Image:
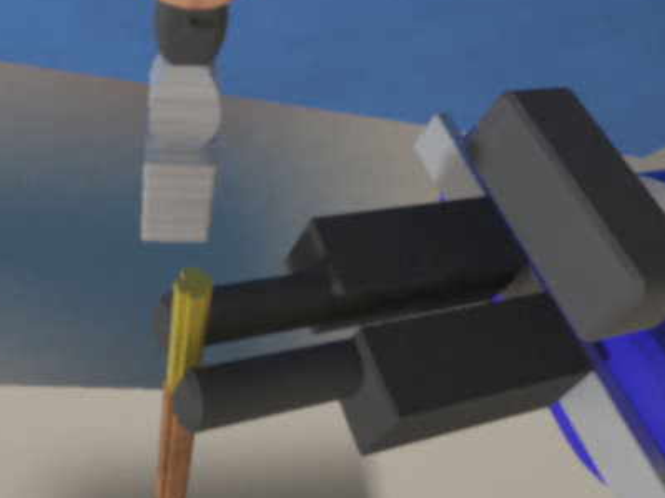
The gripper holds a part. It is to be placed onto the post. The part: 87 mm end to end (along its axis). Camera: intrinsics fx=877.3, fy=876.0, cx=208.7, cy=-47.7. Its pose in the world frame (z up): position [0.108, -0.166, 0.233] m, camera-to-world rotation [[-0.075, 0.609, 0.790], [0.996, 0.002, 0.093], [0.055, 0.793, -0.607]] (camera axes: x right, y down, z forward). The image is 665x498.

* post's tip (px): x=193, y=283
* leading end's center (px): x=175, y=212
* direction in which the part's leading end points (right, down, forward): [-0.07, 0.74, 0.67]
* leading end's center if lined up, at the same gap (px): x=199, y=228
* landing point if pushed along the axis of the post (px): x=171, y=267
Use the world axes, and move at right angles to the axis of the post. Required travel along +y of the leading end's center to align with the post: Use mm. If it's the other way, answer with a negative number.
4.5
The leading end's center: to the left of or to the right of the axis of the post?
left
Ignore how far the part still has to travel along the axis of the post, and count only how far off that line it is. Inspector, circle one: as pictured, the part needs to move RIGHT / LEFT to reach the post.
Right
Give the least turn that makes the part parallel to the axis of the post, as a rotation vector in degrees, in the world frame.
[0, 0, 0]
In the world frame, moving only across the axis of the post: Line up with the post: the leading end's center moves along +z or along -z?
+z
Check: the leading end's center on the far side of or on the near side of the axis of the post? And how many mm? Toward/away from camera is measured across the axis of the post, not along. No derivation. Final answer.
3.0 mm to the far side
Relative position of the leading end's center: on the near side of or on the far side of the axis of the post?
far side
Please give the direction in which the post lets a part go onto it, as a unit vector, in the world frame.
[0.99, 0.00, 0.17]
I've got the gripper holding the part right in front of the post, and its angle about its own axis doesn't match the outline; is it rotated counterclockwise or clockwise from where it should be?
It's rotated 15° clockwise from where it should be.
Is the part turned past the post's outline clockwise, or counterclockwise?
clockwise
